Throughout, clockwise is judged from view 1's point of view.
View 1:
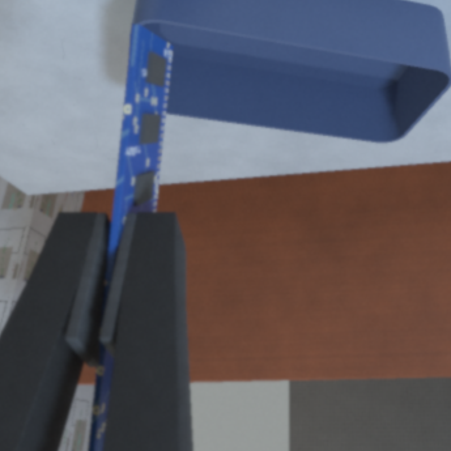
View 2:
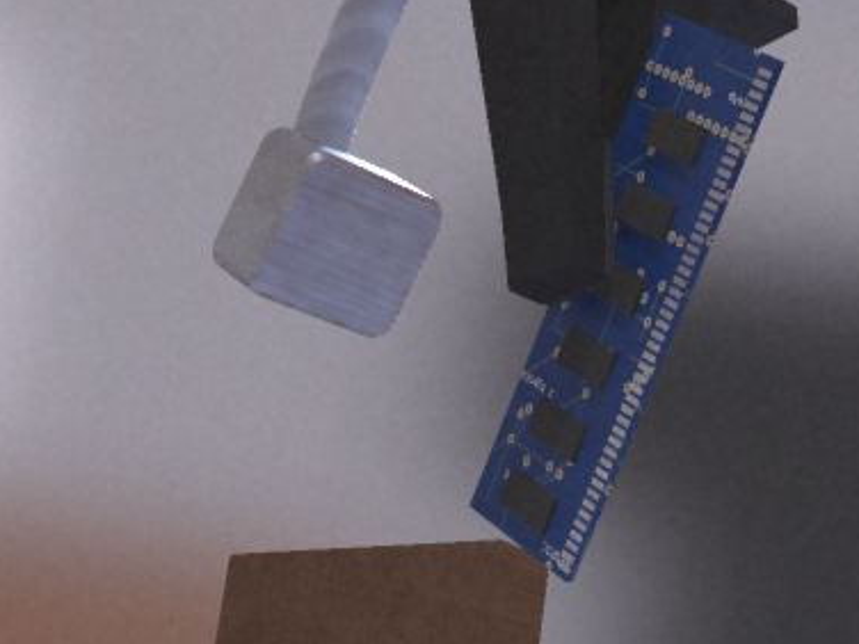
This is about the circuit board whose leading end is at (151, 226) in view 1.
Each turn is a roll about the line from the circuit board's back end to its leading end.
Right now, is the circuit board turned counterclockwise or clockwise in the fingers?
Clockwise
